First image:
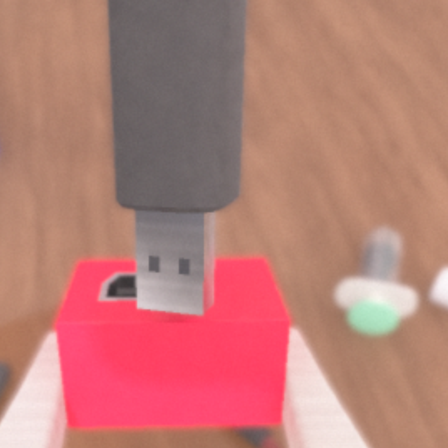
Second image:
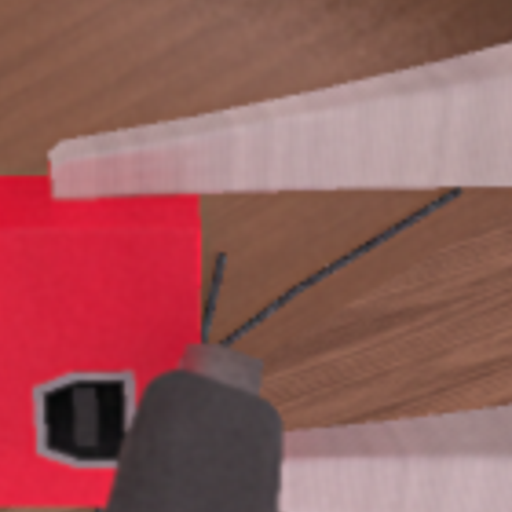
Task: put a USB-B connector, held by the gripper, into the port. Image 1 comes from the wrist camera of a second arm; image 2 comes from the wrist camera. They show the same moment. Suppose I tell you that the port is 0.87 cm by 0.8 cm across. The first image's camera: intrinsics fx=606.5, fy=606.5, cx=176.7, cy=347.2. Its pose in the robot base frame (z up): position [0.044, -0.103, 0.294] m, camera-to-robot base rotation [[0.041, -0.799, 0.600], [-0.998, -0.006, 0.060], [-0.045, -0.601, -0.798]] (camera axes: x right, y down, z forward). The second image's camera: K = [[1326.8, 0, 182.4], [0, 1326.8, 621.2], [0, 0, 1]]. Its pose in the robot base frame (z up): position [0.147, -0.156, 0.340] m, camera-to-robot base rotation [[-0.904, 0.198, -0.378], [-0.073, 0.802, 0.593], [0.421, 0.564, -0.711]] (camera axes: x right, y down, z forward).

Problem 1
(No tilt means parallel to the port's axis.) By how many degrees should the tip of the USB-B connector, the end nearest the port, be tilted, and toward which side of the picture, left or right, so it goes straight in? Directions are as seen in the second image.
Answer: 6° to the left
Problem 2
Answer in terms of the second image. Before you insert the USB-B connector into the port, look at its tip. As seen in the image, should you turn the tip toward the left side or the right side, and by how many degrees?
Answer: The left side, 6 degrees
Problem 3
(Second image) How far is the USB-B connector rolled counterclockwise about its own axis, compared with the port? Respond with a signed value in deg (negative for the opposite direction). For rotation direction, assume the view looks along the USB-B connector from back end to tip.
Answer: -20
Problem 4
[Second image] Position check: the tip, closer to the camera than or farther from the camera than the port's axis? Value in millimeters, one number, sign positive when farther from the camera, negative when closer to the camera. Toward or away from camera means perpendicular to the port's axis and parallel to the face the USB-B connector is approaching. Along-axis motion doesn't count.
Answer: -6
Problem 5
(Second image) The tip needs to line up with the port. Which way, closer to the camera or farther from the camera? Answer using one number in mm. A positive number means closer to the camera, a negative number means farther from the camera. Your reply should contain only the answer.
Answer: -6
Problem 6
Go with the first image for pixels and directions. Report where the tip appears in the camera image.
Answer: (179, 304)
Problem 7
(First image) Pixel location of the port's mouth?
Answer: (139, 285)
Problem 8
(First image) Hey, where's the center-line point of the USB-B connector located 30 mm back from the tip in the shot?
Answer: (178, 21)
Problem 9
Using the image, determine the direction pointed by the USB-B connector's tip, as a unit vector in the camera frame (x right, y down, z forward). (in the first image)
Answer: [0.01, 0.92, 0.39]
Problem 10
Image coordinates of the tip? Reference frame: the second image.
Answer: (211, 382)
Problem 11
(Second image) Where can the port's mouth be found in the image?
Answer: (85, 421)
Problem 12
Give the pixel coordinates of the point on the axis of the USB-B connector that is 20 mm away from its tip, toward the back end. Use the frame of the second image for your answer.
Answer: (194, 486)
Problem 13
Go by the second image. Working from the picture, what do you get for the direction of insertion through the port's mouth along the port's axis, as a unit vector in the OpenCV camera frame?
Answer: [-0.01, -0.59, 0.81]
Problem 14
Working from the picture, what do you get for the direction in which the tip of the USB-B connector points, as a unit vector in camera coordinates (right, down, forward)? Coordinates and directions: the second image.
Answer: [0.09, -0.58, 0.81]
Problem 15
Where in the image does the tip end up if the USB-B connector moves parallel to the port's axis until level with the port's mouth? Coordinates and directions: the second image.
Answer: (211, 369)
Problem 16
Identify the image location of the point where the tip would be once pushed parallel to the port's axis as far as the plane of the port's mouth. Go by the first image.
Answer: (180, 324)
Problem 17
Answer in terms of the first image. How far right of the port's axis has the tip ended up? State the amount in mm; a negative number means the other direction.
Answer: 5
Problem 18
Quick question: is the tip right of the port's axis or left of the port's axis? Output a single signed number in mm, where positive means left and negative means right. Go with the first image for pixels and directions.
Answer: -5
